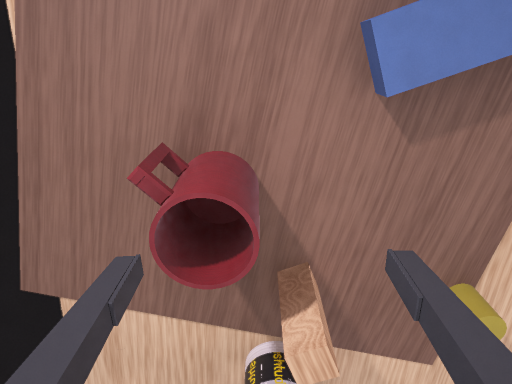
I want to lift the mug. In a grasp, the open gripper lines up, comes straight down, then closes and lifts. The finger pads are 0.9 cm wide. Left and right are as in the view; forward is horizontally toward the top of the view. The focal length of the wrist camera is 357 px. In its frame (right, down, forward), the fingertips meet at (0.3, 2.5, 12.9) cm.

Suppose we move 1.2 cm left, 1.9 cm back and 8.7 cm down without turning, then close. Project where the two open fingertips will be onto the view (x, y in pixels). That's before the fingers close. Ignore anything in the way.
(169, 211) and (314, 208)

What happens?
The fingers miss it, and close on air.
